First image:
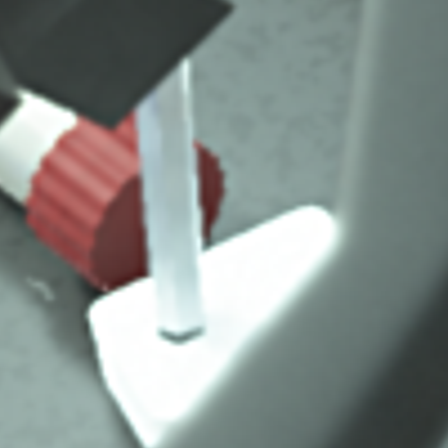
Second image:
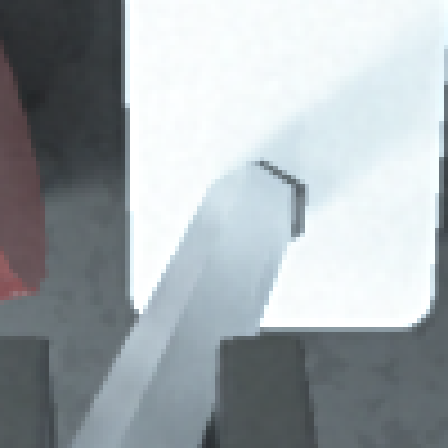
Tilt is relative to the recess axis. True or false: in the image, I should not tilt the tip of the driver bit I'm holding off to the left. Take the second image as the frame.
False
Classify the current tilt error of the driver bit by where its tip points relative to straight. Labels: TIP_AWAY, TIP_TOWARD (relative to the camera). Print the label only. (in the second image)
TIP_AWAY
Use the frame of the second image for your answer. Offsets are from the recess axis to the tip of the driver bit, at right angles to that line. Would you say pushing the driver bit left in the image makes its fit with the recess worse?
Yes
